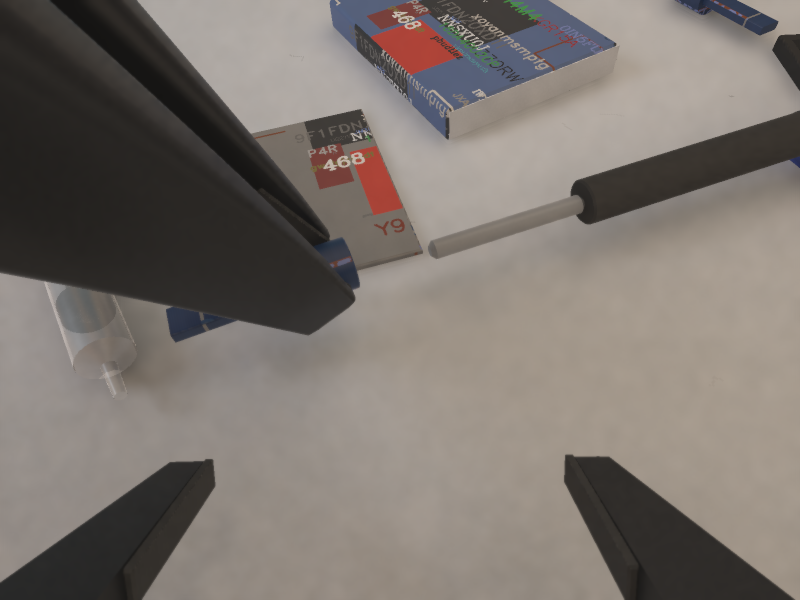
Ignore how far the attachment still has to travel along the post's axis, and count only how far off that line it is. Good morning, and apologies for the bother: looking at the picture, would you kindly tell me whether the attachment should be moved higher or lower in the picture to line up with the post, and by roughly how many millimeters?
Lower, by 3.6 mm

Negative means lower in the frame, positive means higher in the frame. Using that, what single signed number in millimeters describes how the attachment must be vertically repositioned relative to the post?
-3.6 mm

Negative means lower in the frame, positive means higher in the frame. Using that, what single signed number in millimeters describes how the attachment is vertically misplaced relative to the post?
+3.6 mm

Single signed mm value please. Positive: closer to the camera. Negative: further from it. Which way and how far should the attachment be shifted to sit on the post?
-5.1

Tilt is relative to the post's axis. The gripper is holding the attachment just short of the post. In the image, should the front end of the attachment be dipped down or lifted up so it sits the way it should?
down

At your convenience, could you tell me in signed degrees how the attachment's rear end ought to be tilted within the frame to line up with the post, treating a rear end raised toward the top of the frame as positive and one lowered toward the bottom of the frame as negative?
+2°
